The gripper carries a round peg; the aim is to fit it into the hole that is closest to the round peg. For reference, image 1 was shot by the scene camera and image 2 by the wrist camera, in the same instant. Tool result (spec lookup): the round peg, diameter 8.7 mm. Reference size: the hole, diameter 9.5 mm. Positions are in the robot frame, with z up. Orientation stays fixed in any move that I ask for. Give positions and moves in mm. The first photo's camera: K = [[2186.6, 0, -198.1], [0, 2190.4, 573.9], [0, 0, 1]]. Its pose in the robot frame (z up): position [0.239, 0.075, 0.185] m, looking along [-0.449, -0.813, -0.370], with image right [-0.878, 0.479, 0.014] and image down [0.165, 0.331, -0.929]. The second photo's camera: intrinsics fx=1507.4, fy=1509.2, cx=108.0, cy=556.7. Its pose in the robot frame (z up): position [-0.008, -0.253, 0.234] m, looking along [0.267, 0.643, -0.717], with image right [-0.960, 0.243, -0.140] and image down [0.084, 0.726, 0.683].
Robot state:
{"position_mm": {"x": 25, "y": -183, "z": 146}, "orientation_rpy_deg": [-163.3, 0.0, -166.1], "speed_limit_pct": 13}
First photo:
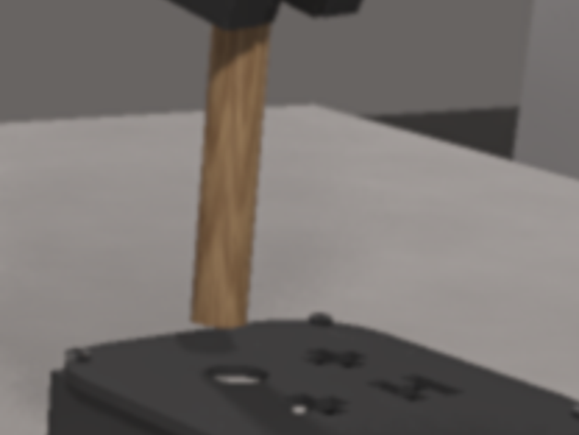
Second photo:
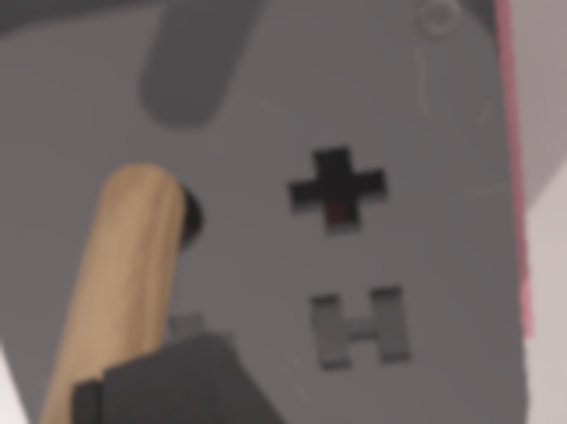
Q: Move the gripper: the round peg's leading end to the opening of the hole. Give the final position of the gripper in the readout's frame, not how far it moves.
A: {"x": 25, "y": -177, "z": 139}
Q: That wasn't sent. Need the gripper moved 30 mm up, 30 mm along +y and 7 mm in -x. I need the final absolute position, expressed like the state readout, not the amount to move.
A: {"x": 18, "y": -153, "z": 176}
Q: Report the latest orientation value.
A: [-163.3, 0.0, -166.1]
